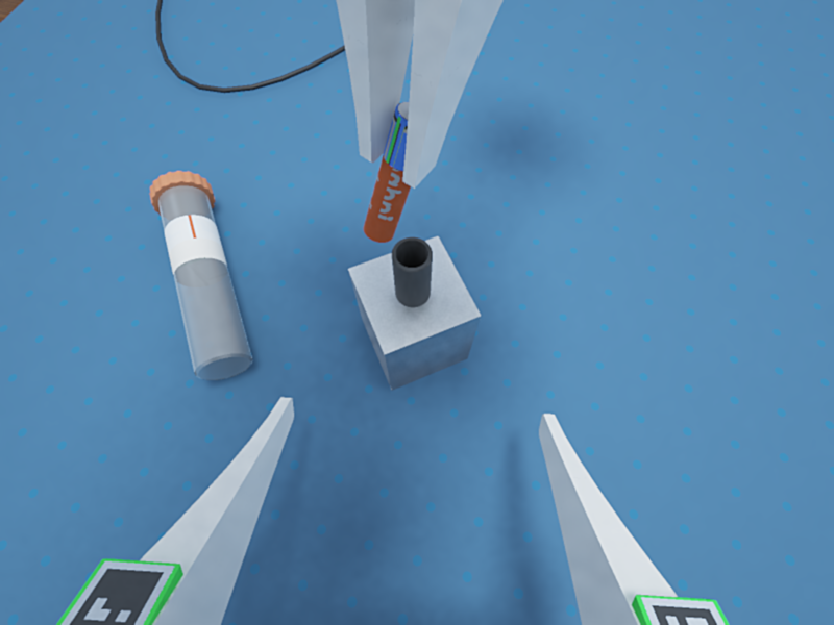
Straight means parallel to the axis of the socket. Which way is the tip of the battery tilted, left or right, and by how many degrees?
Left, 18 degrees
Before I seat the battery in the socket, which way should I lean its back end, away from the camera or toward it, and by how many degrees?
Toward the camera, by 9 degrees.
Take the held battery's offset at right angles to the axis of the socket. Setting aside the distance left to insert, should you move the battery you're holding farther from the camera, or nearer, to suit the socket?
Nearer
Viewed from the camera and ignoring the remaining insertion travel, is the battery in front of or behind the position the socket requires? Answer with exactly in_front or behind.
behind
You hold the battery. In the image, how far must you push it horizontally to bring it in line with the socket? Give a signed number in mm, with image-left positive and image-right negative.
-11 mm
